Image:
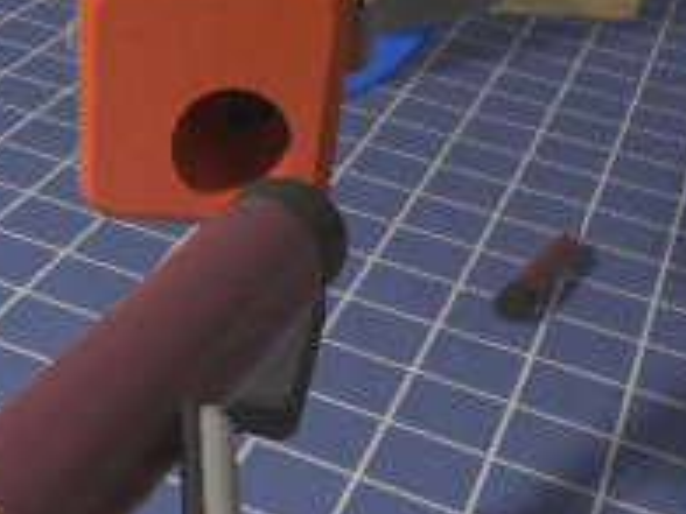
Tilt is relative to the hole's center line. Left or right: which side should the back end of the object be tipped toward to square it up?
Right
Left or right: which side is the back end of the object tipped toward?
Left
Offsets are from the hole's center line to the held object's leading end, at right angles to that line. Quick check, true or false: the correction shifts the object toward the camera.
False
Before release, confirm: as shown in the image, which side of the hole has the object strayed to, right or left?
Right
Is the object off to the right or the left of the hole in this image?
The right
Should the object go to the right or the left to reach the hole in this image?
The left
